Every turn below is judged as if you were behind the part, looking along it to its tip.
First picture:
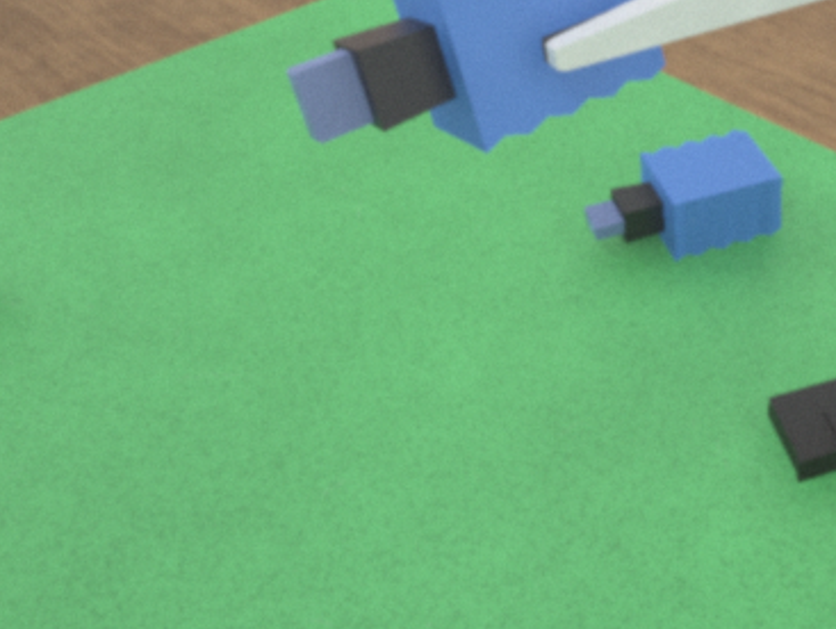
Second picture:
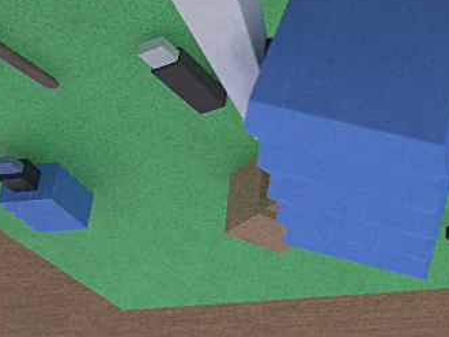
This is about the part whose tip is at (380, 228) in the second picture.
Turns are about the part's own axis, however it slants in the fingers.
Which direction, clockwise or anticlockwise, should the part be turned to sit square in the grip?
Anticlockwise
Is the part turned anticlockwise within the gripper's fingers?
No
